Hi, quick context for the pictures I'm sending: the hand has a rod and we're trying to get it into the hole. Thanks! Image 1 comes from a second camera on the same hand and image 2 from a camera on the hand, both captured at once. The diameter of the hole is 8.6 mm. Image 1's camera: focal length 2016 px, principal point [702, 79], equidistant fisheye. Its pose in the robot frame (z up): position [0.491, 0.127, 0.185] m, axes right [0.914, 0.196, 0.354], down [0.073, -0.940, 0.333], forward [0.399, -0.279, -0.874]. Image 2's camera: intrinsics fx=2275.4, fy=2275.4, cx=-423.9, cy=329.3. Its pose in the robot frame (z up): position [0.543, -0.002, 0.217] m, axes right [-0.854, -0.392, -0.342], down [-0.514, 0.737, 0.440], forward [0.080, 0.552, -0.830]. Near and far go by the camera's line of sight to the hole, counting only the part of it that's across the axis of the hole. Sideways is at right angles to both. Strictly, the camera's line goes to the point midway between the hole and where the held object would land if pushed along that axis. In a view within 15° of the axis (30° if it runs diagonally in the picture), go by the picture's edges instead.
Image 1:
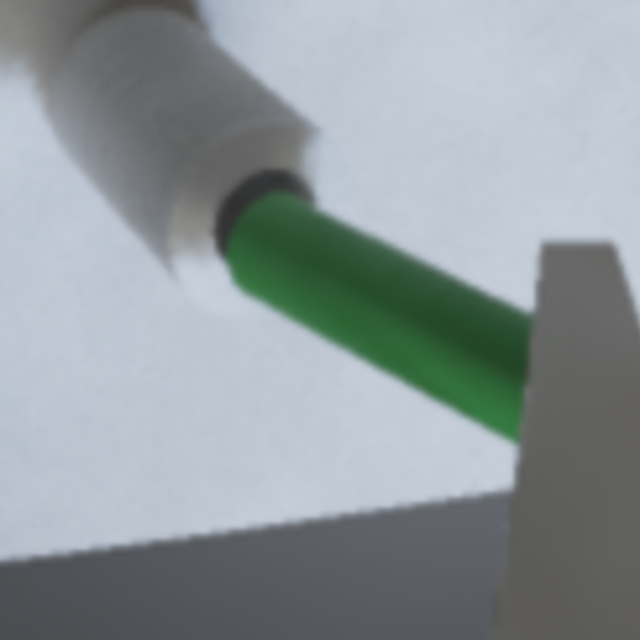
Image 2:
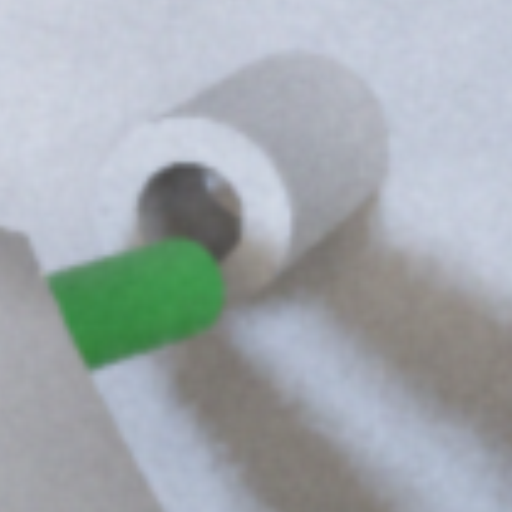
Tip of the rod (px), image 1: [270, 245]
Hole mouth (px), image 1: [266, 223]
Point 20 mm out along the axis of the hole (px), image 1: [394, 344]
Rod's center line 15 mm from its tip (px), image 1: [413, 321]
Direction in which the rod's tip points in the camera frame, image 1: [-0.76, -0.27, 0.60]
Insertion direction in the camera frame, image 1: [-0.59, -0.34, 0.74]
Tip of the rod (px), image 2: [179, 287]
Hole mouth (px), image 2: [189, 215]
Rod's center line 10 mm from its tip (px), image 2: [102, 312]
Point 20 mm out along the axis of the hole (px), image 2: [91, 285]
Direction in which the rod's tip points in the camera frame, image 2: [0.73, -0.19, 0.66]
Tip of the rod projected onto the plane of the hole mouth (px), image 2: [213, 261]
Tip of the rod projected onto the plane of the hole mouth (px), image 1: [226, 202]

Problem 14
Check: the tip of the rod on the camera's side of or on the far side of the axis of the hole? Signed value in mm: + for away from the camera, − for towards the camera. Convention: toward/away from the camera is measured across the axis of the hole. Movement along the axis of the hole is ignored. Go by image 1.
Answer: -4

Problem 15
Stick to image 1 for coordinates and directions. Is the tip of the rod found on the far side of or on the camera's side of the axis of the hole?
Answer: Camera's side

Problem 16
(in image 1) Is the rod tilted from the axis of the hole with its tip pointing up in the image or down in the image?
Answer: Down

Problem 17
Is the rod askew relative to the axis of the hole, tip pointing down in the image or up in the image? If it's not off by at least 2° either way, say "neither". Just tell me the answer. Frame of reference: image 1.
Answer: Down

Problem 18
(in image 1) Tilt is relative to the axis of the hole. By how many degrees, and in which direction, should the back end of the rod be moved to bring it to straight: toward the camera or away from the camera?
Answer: 7°, toward the camera

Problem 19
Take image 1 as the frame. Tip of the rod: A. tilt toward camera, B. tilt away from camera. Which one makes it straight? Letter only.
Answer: B

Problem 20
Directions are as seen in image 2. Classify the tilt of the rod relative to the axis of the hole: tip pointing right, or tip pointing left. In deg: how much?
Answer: 13° right

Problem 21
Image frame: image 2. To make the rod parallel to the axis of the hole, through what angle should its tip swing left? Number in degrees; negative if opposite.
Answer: 13
